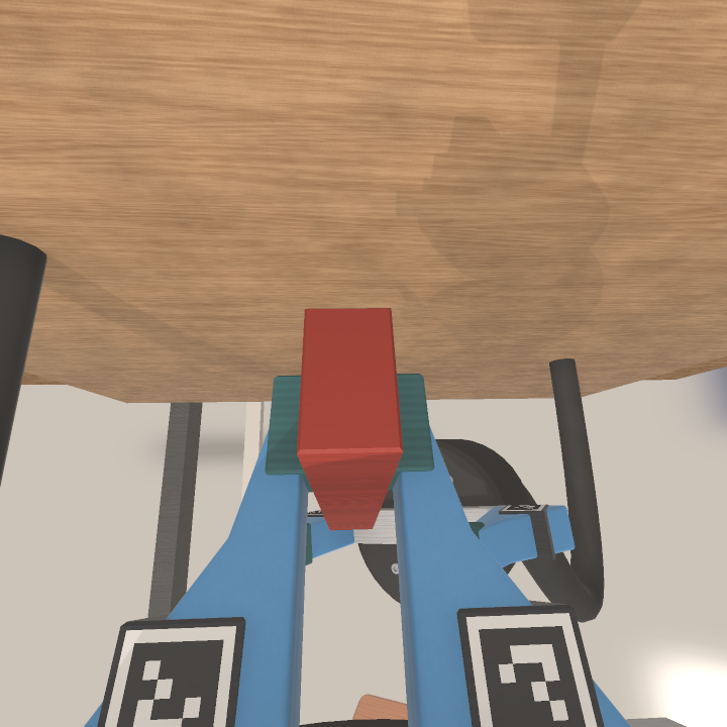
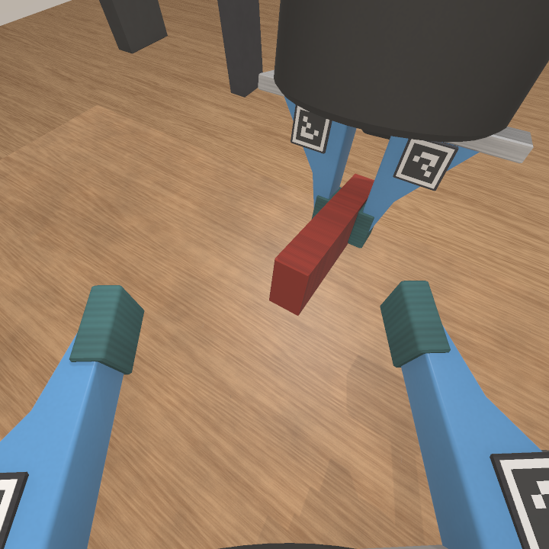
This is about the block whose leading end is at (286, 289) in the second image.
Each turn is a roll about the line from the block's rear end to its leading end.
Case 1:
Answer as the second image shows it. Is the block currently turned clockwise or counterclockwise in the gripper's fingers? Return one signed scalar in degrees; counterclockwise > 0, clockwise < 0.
0
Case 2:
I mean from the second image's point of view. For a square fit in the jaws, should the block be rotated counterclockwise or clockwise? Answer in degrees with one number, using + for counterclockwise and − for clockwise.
0
